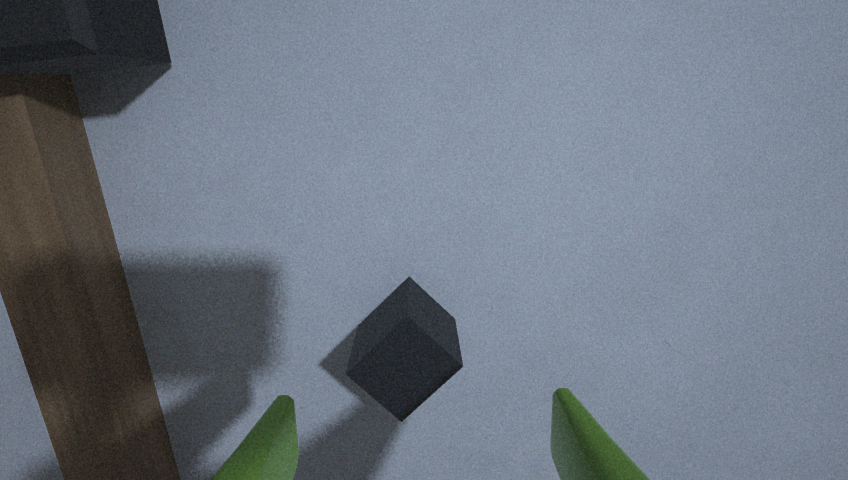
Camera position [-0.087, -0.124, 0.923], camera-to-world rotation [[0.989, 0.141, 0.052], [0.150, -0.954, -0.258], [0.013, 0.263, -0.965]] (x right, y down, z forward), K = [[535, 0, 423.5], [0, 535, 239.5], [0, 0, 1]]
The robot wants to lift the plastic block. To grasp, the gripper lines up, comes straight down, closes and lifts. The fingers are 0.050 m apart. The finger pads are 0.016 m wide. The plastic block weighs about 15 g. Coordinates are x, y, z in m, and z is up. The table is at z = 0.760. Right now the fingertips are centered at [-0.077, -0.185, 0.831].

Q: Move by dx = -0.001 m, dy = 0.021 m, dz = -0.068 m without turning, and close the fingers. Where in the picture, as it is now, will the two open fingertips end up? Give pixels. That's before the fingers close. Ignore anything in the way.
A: [346, 234] and [508, 230]

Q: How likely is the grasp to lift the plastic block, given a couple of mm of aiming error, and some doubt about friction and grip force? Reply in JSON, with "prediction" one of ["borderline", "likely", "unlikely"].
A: {"prediction": "unlikely"}

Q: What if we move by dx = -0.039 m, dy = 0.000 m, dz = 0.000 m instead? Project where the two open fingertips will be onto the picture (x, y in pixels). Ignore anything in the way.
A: [93, 402] and [354, 395]

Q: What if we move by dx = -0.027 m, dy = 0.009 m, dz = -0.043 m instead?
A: [231, 289] and [418, 285]

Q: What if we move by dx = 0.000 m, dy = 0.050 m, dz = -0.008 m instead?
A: [329, 167] and [598, 161]
